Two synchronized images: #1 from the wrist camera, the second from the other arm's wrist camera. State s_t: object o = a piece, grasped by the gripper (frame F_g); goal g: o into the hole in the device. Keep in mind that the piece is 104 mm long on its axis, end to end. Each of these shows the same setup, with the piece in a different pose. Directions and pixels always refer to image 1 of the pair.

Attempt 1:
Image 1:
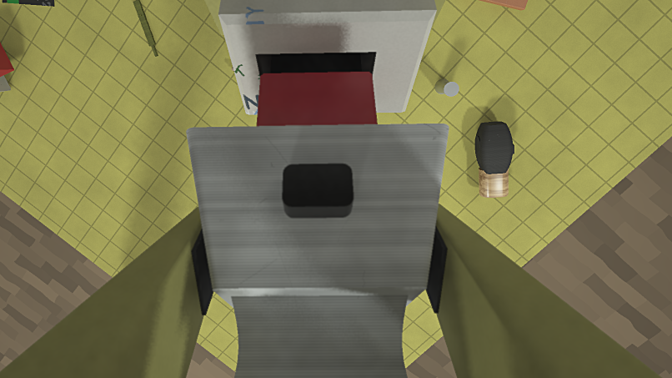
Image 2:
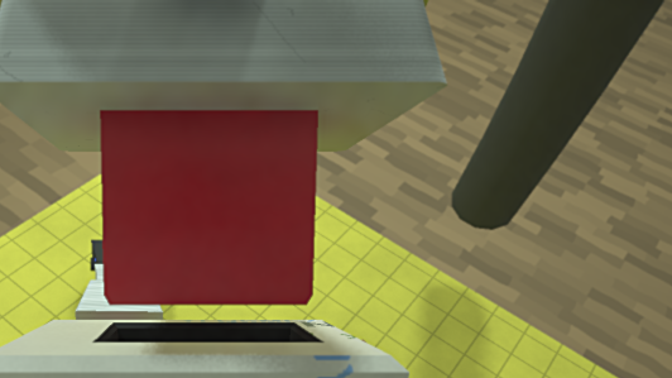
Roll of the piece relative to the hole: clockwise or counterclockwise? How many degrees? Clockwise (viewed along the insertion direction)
0°
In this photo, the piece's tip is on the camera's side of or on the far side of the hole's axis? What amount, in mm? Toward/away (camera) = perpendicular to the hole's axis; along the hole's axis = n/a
0.0 mm
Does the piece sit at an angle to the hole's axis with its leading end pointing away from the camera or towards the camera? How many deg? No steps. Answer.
0°

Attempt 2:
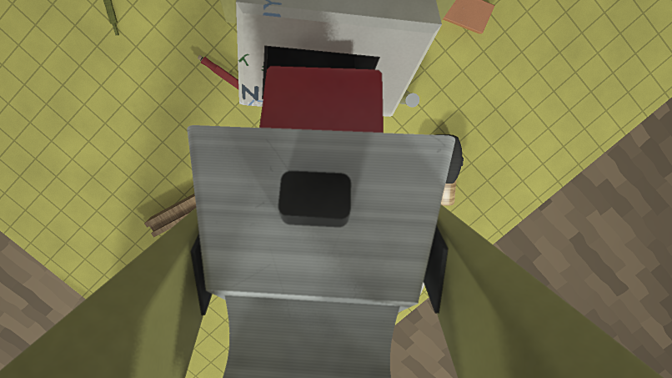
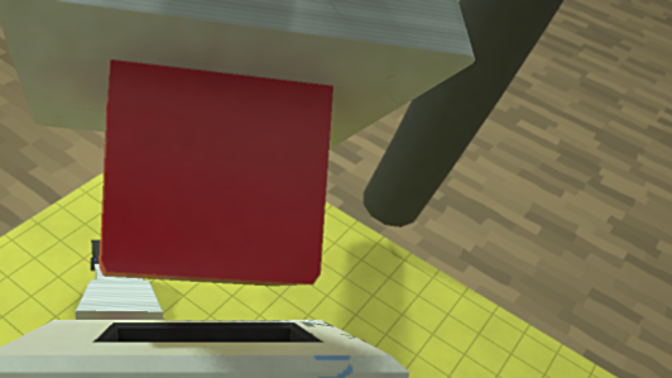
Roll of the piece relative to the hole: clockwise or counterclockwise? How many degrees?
9° counterclockwise
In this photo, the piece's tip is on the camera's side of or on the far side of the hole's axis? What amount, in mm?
5.4 mm to the camera's side
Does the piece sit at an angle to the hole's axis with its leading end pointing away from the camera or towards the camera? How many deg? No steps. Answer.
4° towards

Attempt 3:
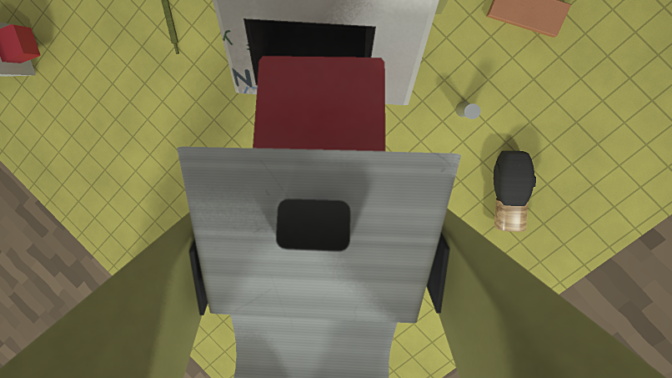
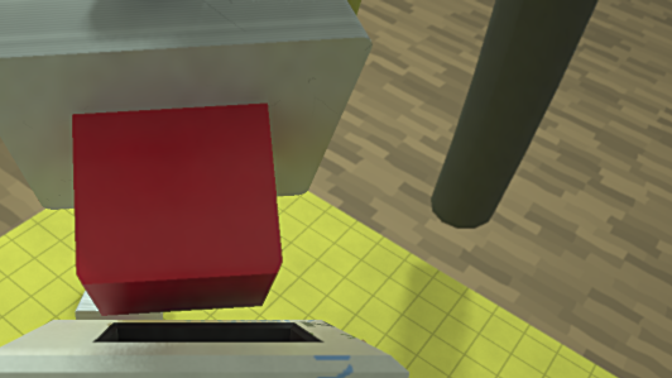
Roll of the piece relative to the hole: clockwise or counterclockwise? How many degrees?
0°
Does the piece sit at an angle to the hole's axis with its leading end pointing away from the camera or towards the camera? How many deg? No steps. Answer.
19° towards

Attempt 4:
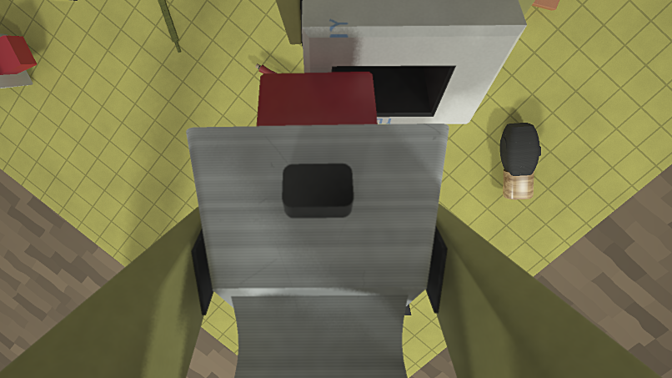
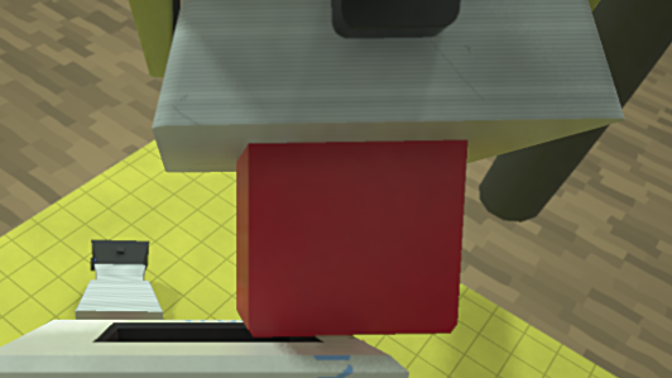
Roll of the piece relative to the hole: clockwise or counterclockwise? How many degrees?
0°
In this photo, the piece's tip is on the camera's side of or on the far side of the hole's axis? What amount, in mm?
2.7 mm to the camera's side
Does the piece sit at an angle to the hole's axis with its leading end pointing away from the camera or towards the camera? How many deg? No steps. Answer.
1° away

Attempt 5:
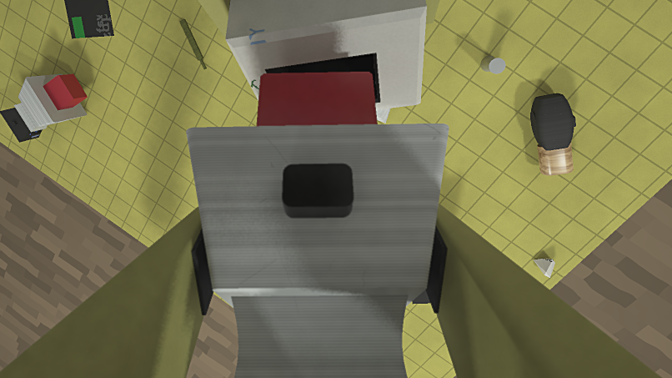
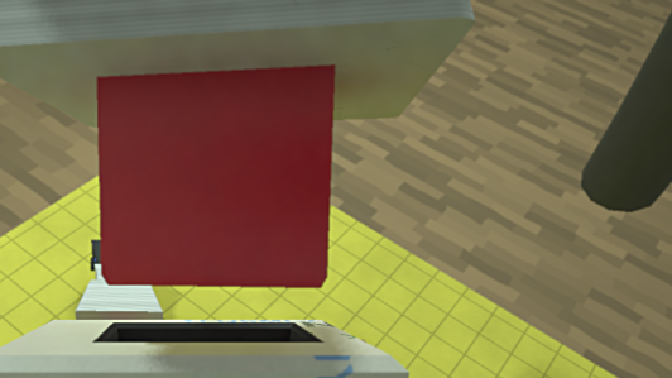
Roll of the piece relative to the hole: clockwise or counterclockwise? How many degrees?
10° clockwise
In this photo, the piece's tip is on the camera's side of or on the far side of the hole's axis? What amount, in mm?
6.8 mm to the camera's side
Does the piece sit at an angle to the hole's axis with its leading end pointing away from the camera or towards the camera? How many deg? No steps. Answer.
1° away

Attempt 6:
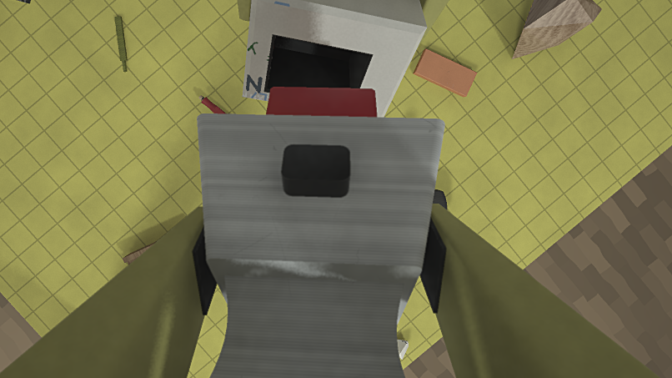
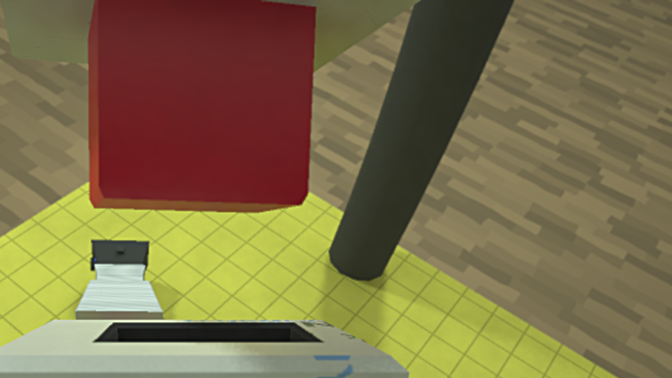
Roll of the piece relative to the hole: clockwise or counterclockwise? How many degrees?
13° counterclockwise
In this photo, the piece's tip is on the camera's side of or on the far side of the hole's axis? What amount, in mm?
0.5 mm to the camera's side
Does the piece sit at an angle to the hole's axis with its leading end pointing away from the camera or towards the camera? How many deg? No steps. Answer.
0°
